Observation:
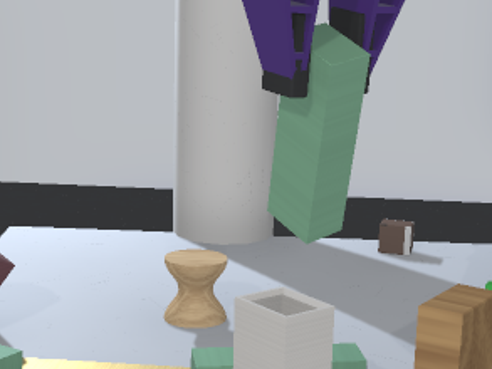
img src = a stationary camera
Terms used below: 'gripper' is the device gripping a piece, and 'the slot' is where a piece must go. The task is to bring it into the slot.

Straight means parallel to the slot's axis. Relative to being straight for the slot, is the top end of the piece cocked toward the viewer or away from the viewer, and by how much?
Toward the viewer, 23°
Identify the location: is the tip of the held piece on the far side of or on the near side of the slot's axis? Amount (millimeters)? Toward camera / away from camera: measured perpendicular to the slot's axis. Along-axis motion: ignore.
Can't tell exactly from this view: somewhere between 13.0 mm to the near side and 3.0 mm to the near side. I'd look again from closer, or from another side.
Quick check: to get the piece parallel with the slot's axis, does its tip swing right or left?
Right
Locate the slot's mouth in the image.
(284, 301)
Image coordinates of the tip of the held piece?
(304, 220)
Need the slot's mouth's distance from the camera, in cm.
49.0 cm
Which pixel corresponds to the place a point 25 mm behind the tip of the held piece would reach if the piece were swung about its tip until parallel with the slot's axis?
(306, 159)
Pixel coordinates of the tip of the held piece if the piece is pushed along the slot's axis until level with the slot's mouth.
(300, 307)
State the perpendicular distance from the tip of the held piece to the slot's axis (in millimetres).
9.3
